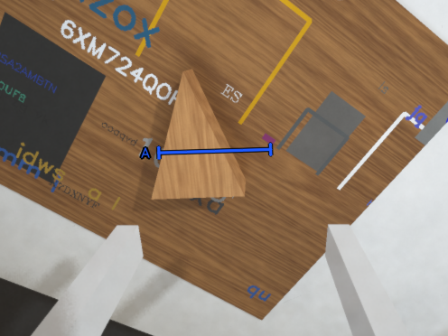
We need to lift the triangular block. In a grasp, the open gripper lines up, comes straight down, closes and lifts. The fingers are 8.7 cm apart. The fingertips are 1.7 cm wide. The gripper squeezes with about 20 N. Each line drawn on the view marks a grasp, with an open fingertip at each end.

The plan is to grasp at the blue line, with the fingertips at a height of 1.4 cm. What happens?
It's held firmly, and lifts cleanly.
